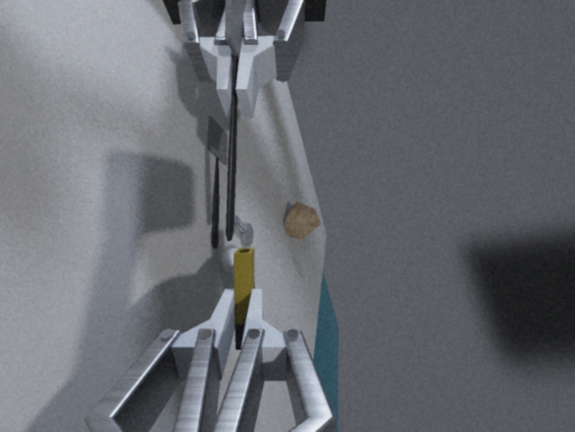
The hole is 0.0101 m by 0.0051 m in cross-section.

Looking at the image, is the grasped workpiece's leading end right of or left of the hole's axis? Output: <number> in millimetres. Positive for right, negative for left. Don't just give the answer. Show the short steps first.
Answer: Leading end at [229, 240], hole at [244, 250]
Gap along the axis ≈ 5.3 mm
Pushed straight in, it lands at [229, 250]
Its miss has a component of 14.8 px left
Scale that way ≈ 1.95 px/mm
Offset = 14.8 / 1.95 = 7.6 mm
Final answer: -7.6

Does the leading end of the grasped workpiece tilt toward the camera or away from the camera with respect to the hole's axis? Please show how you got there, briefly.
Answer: If it were straight, the grasped workpiece would be seen about 80° from end-on
It's seen about 78° from end-on
Its back end leans 80 - 78 = 2° toward the camera, so its leading end points away from the camera
Final answer: away

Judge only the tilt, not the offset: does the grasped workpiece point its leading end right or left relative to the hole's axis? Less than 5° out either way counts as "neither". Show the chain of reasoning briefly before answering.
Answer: Leading end at [229, 240]
50 mm back along its center line: [232, 142]
If it were straight, that would be at [227, 142]
The difference has a component of 5.3 px right
At about 2.04 px/mm, that's 5.3 / 2.04 = 2.6 mm
Its back end leans asin(2.6 / 50) = 3° that way, so its leading end points left
Final answer: neither

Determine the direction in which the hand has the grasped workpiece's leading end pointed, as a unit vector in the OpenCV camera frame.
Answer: [-0.06, 0.99, 0.11]
